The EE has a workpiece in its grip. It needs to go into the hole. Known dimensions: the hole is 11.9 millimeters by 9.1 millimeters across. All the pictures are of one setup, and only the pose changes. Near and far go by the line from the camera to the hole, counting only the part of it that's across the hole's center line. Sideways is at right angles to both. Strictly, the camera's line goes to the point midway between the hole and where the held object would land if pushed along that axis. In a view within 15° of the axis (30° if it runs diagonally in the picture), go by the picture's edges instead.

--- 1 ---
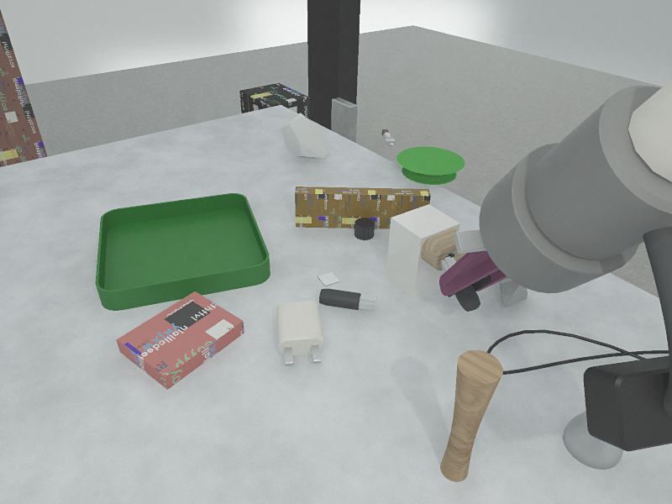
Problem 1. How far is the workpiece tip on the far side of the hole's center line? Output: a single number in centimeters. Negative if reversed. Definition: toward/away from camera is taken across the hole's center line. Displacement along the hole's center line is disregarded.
-0.45
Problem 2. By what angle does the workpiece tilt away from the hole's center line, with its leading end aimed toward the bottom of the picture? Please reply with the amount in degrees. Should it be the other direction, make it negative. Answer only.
-19.8
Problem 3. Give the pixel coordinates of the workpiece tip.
(446, 261)
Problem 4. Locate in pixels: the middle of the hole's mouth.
(449, 258)
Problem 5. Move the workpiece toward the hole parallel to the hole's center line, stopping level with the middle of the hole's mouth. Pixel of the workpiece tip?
(445, 259)

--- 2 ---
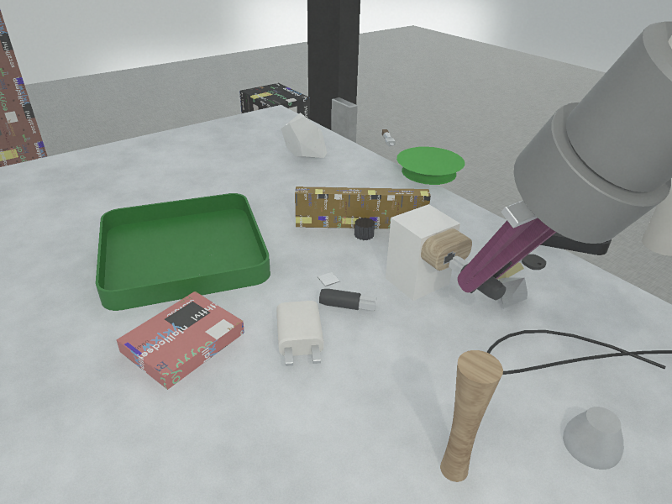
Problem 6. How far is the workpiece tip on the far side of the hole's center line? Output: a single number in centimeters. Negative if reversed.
0.00
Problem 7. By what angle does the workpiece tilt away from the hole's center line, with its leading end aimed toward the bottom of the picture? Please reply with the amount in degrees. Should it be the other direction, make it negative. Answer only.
0.0
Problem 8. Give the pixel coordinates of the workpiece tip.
(453, 261)
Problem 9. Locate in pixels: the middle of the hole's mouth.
(449, 258)
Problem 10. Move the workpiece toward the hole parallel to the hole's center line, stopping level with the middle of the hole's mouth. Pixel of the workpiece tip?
(449, 258)
